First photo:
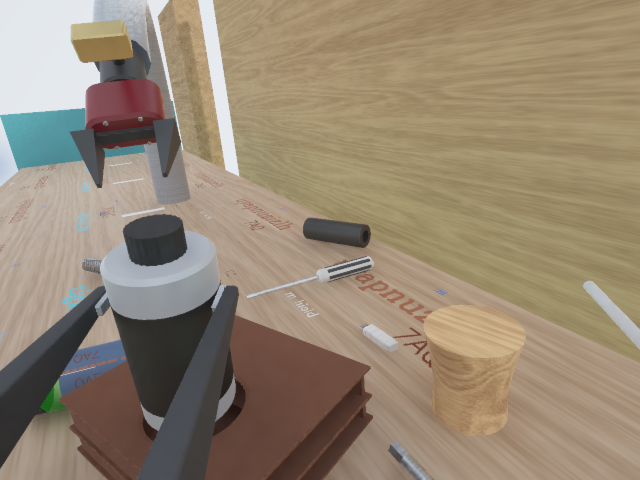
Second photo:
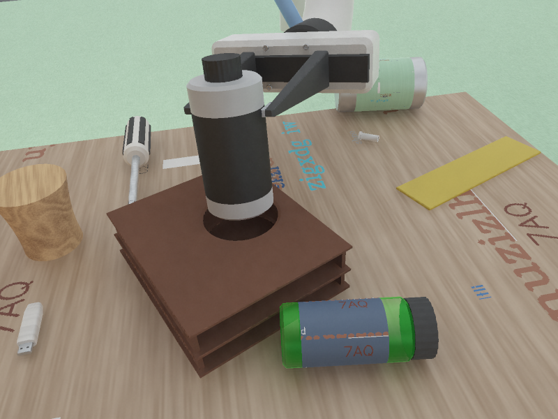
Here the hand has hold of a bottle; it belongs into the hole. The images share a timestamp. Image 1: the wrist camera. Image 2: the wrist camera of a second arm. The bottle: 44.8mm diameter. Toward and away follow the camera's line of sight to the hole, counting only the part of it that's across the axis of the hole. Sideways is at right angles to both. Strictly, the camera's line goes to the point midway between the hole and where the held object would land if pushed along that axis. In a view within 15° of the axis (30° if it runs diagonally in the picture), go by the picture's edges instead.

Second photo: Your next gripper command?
Tilt the bottle's back end 9 degrees closer to the camera, pivoting on its bottom. Then slide it straight in.
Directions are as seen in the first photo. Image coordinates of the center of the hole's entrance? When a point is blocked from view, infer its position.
[195, 404]
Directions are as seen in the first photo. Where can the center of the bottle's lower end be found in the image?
[191, 398]
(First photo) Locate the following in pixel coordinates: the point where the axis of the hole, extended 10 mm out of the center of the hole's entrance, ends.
[191, 388]
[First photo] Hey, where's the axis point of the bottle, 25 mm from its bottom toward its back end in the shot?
[183, 361]
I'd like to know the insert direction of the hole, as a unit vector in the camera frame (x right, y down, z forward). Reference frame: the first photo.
[0.08, 0.94, 0.35]
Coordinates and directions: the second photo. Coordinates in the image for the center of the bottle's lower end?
[241, 205]
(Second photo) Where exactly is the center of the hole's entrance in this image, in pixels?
[240, 214]
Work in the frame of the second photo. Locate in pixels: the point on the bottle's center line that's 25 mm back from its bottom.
[236, 171]
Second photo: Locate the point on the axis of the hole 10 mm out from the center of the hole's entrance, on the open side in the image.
[238, 202]
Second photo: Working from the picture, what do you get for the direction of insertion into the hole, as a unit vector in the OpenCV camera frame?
[0.05, 0.79, 0.62]
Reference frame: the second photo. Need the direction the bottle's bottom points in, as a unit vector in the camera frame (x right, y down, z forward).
[0.08, 0.87, 0.49]
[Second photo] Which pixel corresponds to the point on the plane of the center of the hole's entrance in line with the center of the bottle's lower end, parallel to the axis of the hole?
[242, 212]
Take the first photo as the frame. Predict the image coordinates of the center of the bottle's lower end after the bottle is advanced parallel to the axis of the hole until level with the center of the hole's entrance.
[193, 407]
